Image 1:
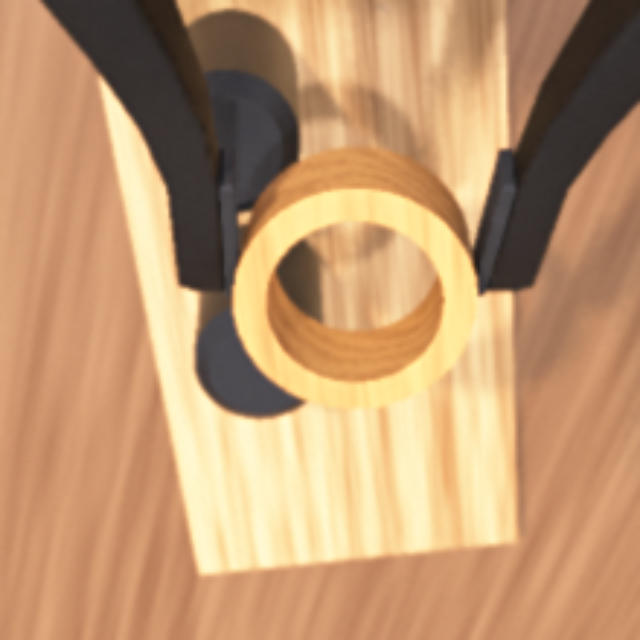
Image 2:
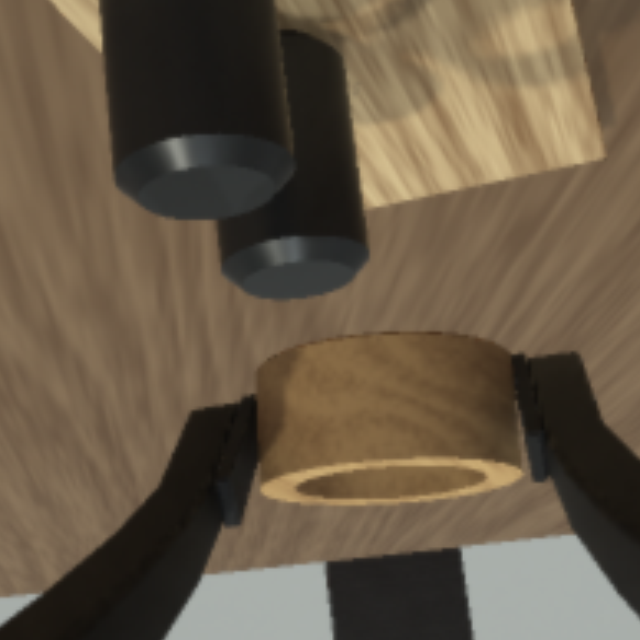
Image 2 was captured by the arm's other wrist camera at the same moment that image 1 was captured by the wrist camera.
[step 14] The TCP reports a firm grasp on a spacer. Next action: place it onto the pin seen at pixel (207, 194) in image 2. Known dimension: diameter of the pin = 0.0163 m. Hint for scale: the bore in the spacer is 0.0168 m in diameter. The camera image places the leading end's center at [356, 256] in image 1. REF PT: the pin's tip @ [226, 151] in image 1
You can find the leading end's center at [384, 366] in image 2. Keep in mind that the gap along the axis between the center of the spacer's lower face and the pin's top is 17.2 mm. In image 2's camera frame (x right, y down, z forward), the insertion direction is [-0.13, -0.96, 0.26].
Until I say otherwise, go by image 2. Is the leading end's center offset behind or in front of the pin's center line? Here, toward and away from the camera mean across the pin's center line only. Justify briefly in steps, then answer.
Image 2: leading end at [384, 366], pin at [207, 194]
Image 1: leading end at [356, 256], pin at [226, 151]
Let g be the gap along the axis, d the offset away from image 2's camera, and s the offset to the right in image 2
s ≈ 13.8 mm
In image 2 it looks 16.5 mm out along the axis: 0.92 g + 0.39 d - 0.02 s = 16.5
In image 1 it looks 9.0 mm out along the axis: 0.35 g + 0.94 d + 0.05 s = 9.0
Solving: g = 17.2 mm, d = 2.4 mm
Final answer: Behind

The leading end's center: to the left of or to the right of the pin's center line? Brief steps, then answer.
Leading end at [384, 366], pin at [207, 194]
Gap along the axis ≈ 17.2 mm
Pushed straight on, it lands at [360, 188]
Its miss has a component of 152.4 px to the right
Scale that way ≈ 11.02 px/mm
Offset = 152.4 / 11.02 = 13.8 mm
Final answer: Right

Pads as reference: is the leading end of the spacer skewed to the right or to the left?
Right

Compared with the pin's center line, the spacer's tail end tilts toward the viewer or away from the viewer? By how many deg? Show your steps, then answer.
If it were straight, the spacer would be seen about 75° from end-on
It's seen about 76° from end-on
Its tail end leans 76 - 75 = 1° away from the viewer, so its leading end points toward the viewer
Final answer: 1 degree away
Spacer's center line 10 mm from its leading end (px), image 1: [354, 301]
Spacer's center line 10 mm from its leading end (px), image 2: [391, 476]
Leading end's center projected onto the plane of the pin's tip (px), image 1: [348, 190]

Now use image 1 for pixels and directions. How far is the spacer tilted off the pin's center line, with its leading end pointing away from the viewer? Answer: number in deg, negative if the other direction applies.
0
